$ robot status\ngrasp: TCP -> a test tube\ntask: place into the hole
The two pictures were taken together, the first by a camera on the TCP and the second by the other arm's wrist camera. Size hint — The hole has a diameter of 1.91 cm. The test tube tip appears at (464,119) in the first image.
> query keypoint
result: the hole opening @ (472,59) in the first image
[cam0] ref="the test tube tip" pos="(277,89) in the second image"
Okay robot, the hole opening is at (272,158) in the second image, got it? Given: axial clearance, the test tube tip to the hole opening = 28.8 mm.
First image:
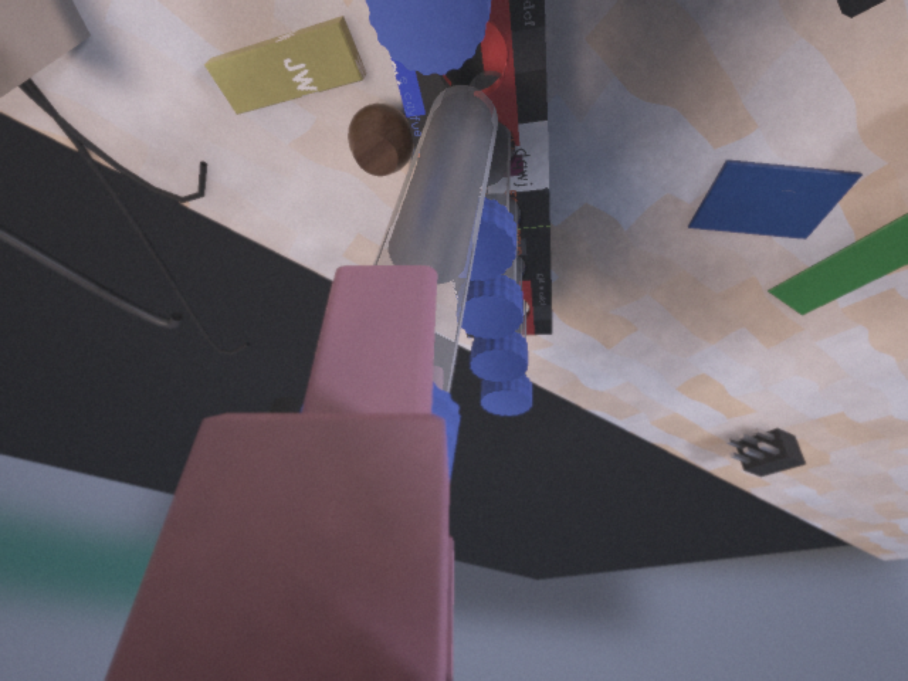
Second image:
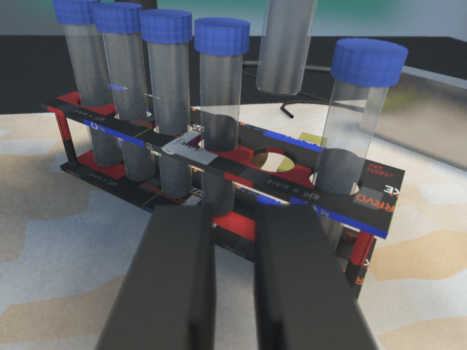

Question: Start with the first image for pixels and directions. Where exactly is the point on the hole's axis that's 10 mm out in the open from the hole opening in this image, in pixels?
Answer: (469,75)

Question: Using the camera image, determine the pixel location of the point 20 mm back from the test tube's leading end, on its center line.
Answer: (451,166)

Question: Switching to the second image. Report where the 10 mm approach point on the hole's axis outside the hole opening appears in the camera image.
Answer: (275,136)

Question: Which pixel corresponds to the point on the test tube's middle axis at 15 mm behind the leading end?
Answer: (284,46)

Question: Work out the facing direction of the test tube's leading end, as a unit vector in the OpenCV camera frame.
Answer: [-0.09, 0.85, 0.53]

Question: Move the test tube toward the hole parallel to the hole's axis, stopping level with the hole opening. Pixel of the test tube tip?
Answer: (268,156)

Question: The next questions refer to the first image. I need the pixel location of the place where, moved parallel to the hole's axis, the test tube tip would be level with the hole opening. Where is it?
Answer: (472,67)

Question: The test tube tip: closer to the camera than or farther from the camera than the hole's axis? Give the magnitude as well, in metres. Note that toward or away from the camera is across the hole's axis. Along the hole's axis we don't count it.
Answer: 0.0019 m farther

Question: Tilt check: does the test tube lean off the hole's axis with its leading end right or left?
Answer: Right

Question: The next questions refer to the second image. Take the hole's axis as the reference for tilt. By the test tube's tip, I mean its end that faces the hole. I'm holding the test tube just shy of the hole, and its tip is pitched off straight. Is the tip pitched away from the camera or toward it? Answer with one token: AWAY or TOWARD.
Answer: TOWARD

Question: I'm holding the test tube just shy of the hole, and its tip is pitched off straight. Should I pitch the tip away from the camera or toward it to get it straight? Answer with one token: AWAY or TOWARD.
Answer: AWAY
